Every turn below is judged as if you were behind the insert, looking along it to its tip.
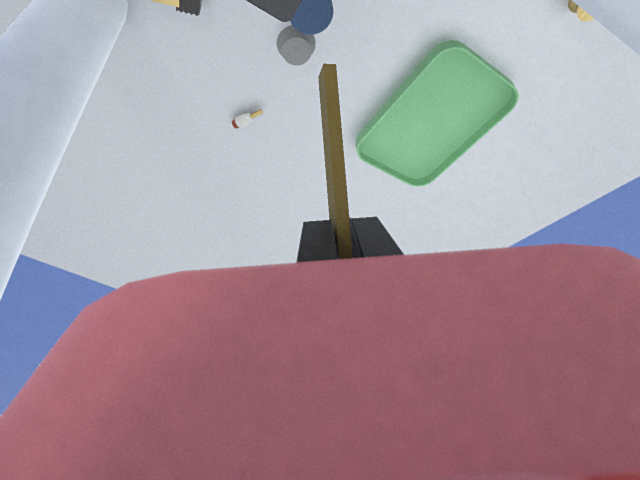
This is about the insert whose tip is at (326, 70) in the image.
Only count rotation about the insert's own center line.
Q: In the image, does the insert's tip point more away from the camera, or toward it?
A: Away
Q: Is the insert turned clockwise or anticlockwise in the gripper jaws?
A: Clockwise
